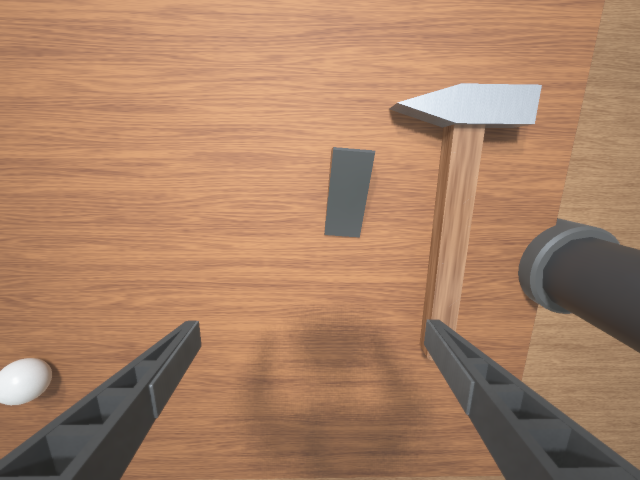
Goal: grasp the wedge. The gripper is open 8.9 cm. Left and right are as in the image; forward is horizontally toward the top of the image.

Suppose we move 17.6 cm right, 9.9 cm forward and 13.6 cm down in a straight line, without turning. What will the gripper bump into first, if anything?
Nothing
